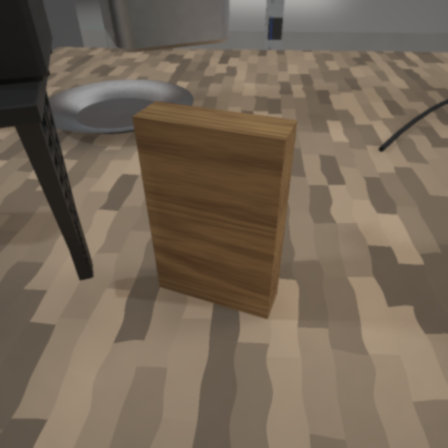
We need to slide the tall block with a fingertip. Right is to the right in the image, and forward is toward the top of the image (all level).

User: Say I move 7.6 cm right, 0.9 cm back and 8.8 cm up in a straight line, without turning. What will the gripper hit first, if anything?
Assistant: The tall block
